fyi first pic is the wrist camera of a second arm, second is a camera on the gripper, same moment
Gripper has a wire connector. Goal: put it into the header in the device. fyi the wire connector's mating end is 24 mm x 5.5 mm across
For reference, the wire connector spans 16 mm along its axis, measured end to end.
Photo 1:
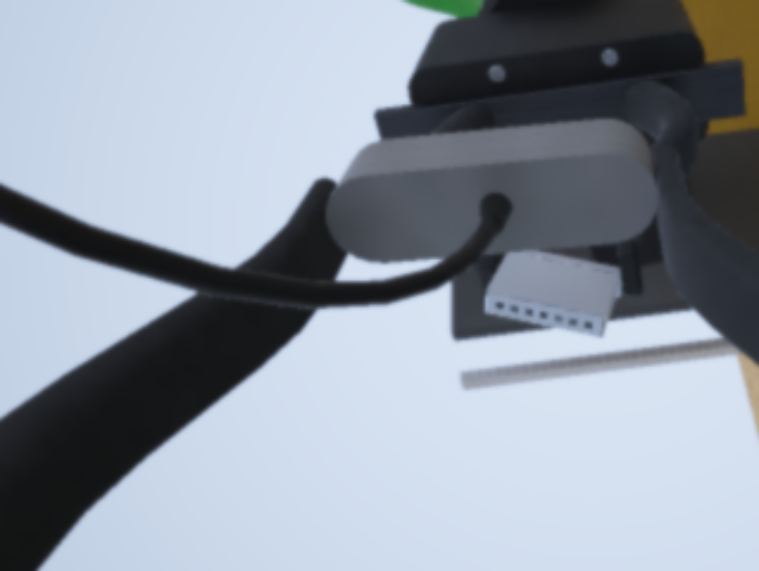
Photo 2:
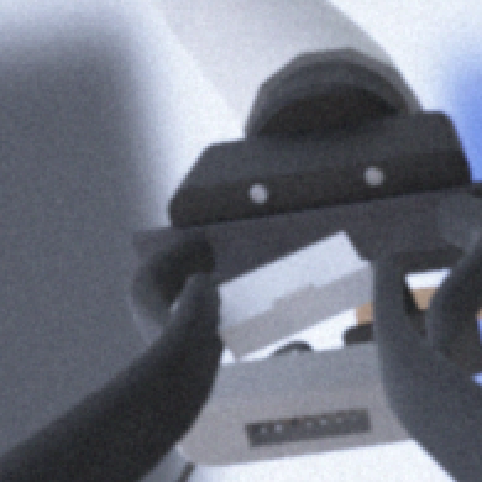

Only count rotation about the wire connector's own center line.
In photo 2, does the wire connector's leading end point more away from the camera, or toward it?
Away

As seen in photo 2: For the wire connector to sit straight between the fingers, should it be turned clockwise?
Yes
